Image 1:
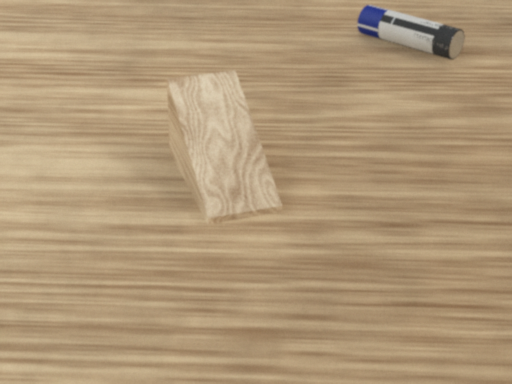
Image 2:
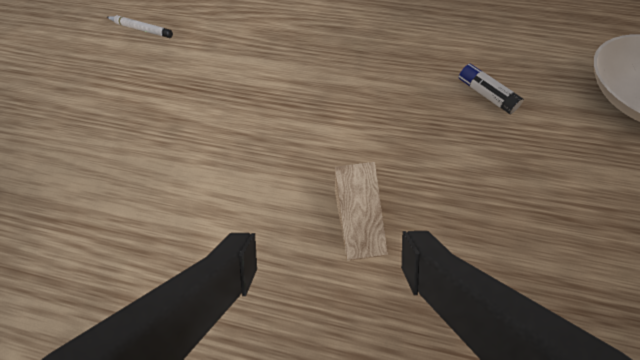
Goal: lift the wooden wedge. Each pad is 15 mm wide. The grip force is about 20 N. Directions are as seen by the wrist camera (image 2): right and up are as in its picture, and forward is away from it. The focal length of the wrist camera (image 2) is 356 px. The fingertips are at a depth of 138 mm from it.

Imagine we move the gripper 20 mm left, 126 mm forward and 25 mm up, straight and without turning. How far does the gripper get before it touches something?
All the way
